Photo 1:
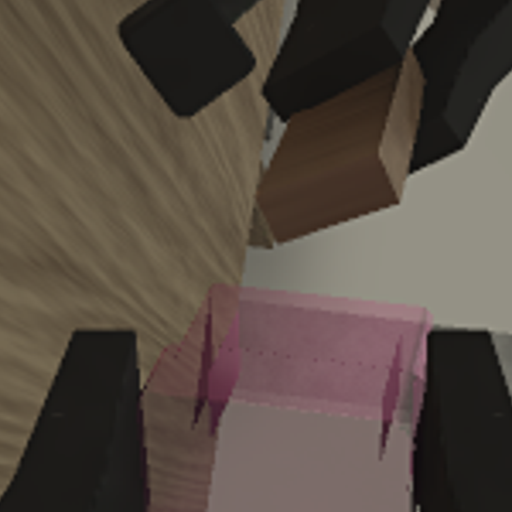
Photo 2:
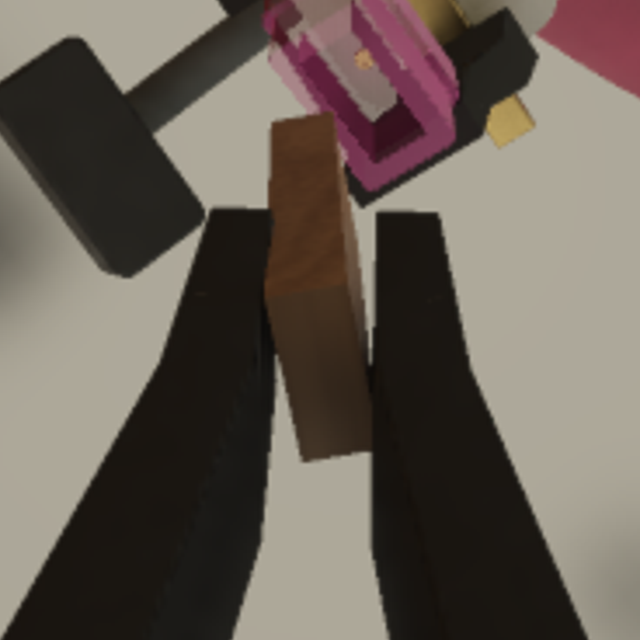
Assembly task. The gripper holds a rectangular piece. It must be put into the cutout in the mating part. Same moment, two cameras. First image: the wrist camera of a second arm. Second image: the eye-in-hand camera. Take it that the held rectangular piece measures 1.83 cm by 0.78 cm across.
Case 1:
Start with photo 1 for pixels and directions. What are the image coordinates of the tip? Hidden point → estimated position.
(326, 199)

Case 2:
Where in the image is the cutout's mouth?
(319, 351)

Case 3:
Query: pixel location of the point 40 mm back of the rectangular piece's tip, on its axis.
(361, 98)

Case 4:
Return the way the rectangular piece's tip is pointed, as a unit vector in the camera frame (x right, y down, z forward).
[-0.14, 0.46, -0.87]

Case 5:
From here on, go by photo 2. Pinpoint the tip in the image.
(315, 183)

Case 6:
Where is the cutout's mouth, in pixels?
(363, 99)

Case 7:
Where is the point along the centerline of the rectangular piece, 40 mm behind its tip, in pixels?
(322, 336)

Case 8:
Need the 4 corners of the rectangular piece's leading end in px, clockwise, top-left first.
(270, 121), (332, 110), (358, 242), (298, 253)

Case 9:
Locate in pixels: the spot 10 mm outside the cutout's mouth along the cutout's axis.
(365, 129)

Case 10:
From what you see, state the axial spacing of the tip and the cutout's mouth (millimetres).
28.5 mm

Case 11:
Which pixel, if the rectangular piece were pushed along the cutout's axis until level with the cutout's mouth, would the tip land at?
(317, 90)

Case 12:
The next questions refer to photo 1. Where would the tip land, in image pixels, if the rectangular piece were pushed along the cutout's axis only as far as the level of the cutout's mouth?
(278, 313)

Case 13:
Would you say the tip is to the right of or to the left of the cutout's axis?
left

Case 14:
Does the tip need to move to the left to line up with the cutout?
no

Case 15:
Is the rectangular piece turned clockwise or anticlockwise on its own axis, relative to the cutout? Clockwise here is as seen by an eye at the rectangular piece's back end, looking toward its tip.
clockwise

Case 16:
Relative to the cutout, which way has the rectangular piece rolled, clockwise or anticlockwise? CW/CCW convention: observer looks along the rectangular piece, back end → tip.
clockwise

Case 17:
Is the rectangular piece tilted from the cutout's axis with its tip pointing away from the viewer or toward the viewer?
toward

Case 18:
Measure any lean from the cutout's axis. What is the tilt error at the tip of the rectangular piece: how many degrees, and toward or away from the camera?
5.6° toward the camera

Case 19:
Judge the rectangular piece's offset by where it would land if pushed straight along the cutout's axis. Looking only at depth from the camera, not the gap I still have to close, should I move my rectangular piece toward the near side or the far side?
Toward the far side.

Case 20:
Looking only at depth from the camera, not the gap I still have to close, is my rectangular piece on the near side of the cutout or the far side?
It's on the near side.

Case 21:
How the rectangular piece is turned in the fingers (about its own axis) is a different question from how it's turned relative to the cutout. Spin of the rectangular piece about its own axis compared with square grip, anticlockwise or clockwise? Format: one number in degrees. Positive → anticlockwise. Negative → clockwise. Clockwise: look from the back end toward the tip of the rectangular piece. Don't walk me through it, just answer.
10.9

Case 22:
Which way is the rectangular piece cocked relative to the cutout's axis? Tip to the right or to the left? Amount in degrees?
right, 2.0°
